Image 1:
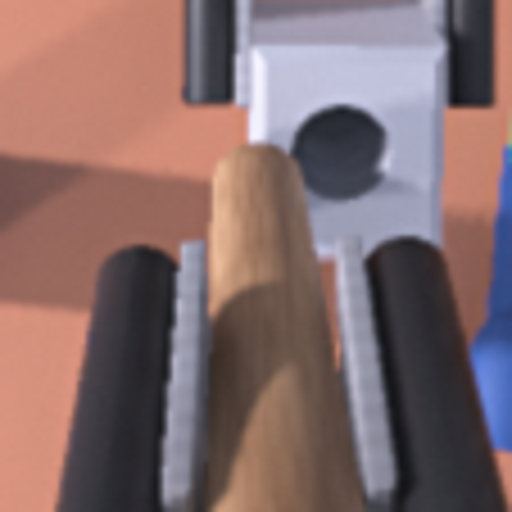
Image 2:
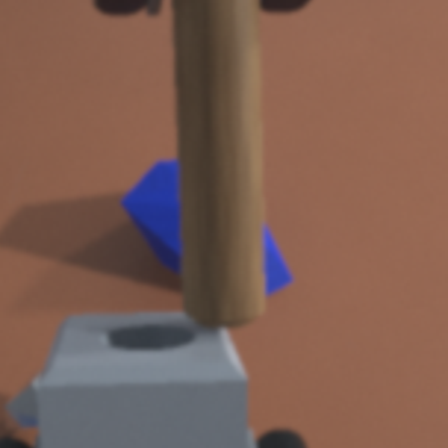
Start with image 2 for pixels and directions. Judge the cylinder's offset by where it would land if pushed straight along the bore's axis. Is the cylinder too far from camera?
Yes

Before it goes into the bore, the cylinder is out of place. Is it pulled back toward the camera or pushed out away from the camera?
Pushed out

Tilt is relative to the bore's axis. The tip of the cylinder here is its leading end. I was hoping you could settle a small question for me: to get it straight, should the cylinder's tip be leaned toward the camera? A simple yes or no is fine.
Yes

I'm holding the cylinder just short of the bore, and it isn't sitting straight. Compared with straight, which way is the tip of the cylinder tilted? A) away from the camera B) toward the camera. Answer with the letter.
A

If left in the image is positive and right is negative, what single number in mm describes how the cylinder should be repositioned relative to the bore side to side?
+9.3 mm

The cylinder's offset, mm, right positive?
9.3 mm
